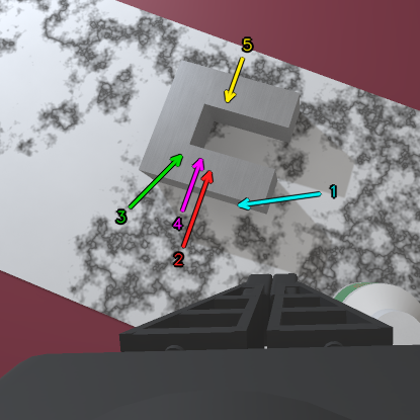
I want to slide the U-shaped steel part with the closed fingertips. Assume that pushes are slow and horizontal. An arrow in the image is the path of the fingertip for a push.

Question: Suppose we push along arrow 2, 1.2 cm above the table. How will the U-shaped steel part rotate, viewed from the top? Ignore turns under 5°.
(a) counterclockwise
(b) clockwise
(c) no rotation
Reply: c
